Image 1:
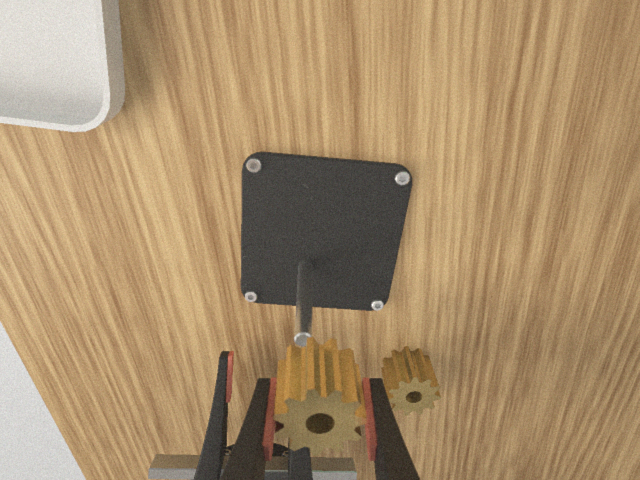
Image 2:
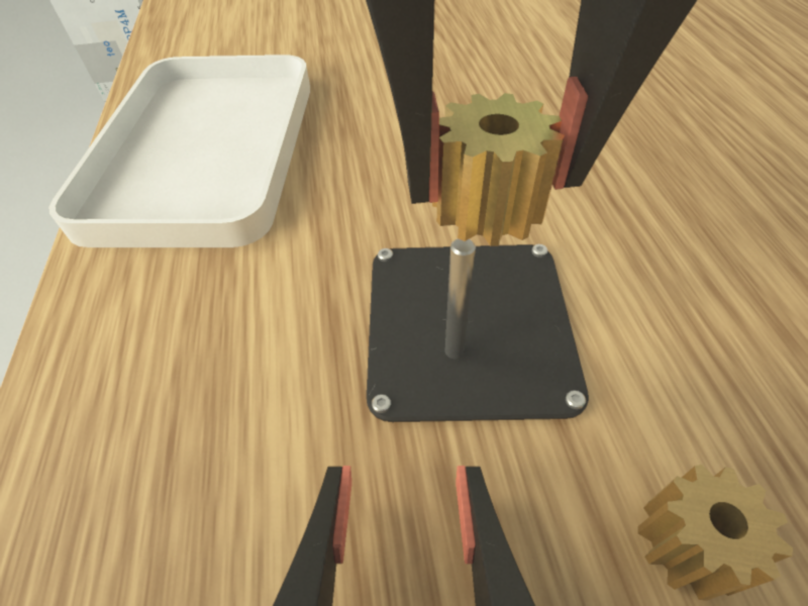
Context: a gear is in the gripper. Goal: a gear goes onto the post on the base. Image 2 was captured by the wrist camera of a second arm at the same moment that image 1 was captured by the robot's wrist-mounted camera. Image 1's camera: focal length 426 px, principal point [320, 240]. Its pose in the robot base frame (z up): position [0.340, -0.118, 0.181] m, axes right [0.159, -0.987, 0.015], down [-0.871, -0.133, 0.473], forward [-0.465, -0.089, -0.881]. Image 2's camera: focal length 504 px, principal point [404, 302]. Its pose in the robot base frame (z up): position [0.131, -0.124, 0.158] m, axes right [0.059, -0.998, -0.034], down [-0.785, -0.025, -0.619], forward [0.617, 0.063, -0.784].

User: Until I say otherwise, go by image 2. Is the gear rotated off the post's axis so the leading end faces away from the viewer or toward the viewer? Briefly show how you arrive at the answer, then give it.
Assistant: Leading end at [487, 207]
20 mm back along its center line: [497, 137]
If it were straight, that would be at [496, 139]
The difference has a component of 2.1 px away from the viewer
At about 2.58 px/mm, that's 2.1 / 2.58 = 0.8 mm
Its rear end leans asin(0.8 / 20) = 2° that way, so its leading end points toward the viewer
Final answer: toward
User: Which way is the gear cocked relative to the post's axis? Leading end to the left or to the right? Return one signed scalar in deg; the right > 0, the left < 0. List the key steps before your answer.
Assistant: Leading end at [487, 207]
20 mm back along its center line: [497, 137]
If it were straight, that would be at [496, 139]
The difference has a component of 0.5 px to the right
At about 4.49 px/mm, that's 0.5 / 4.49 = 0.1 mm
Its rear end leans asin(0.1 / 20) = 0° that way
Final answer: 0
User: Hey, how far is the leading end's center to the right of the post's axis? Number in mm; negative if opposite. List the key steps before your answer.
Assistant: Leading end at [487, 207], post at [463, 244]
Gap along the axis ≈ 13.5 mm
Pushed straight on, it lands at [483, 245]
Its miss has a component of 19.9 px to the right
Scale that way ≈ 3.63 px/mm
Offset = 19.9 / 3.63 = 5.5 mm
Final answer: 5.5
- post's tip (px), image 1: [303, 340]
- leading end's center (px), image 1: [318, 368]
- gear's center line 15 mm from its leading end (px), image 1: [319, 402]
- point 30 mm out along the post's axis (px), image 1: [301, 405]
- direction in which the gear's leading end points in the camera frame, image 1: [-0.03, -0.44, 0.90]
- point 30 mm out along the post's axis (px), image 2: [470, 152]
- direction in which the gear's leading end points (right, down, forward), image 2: [0.02, 0.65, 0.76]
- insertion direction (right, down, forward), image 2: [0.03, 0.62, 0.78]
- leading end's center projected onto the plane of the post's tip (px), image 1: [317, 342]
